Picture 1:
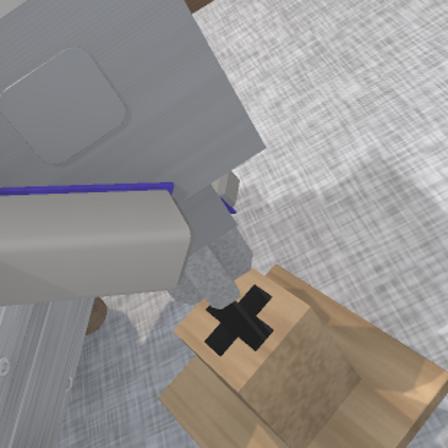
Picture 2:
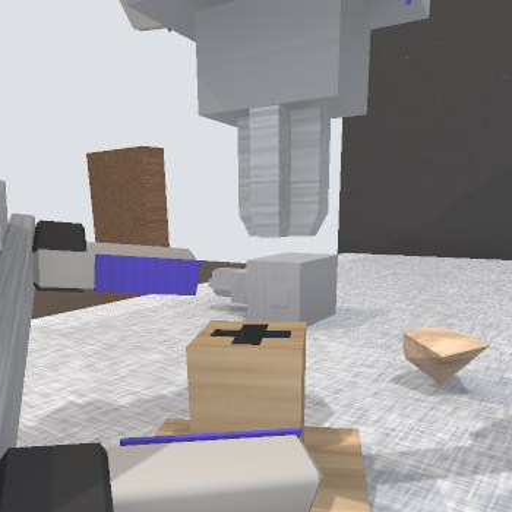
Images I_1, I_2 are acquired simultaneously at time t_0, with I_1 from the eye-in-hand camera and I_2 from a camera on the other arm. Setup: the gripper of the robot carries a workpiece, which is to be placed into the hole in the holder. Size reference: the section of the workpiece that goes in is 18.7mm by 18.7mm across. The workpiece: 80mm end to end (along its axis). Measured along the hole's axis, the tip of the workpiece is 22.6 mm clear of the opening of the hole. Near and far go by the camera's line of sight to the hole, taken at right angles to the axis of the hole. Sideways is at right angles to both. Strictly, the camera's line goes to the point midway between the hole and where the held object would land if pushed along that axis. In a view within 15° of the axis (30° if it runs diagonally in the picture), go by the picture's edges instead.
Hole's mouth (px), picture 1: [238, 319]
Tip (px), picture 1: [218, 280]
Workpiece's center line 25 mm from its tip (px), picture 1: [163, 205]
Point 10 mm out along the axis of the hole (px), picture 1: [219, 297]
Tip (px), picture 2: [282, 236]
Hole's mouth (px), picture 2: [251, 333]
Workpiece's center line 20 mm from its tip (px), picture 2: [283, 140]
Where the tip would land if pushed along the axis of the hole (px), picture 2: [282, 333]
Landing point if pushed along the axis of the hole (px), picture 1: [261, 332]
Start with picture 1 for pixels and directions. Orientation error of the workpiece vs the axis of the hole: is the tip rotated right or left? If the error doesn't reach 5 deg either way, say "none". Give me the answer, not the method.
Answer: none
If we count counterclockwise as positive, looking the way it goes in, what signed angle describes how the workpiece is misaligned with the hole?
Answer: -19°
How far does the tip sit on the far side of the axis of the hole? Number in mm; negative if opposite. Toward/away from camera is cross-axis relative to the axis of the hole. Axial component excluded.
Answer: -7.0
